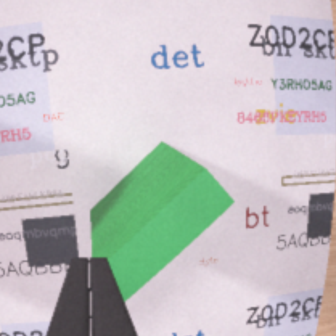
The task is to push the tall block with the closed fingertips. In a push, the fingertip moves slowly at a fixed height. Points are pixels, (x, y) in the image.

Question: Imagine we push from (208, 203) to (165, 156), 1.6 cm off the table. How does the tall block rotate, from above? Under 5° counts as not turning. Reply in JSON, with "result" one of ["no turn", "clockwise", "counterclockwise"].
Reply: {"result": "counterclockwise"}
